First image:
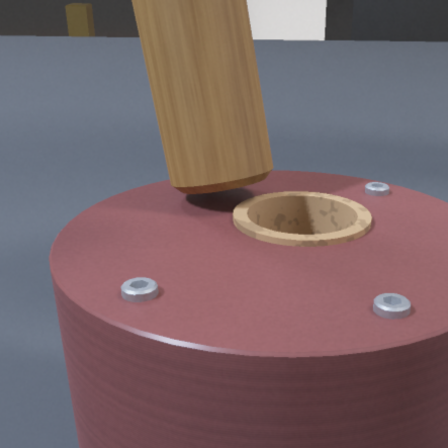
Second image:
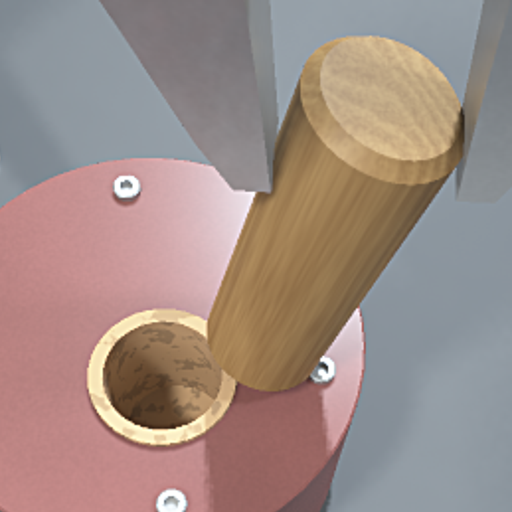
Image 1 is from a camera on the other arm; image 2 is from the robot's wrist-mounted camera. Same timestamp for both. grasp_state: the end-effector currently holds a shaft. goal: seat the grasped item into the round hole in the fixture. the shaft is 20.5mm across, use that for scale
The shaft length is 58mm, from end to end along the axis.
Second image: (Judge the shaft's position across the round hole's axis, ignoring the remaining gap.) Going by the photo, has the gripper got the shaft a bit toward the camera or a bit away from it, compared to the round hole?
A bit away from the camera, 3.5 mm.
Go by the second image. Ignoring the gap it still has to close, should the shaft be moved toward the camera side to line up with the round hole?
Yes
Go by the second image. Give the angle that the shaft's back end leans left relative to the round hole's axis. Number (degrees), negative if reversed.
-14
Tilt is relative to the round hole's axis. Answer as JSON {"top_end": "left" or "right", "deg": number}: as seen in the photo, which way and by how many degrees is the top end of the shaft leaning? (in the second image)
{"top_end": "right", "deg": 14}
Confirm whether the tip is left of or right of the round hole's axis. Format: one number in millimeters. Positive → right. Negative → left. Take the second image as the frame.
17.8
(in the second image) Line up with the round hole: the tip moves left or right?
left
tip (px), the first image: (224,184)
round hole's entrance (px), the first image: (302,213)
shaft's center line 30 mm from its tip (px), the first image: (194,22)
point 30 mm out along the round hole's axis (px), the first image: (309,41)
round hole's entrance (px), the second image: (162,374)
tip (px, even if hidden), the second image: (262,342)
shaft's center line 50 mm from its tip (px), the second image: (367,144)
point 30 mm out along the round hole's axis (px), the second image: (140,283)
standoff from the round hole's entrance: 2.2 mm
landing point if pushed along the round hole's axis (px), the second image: (261,347)
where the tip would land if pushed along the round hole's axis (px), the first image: (224,195)
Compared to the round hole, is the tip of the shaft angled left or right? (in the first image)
Right.
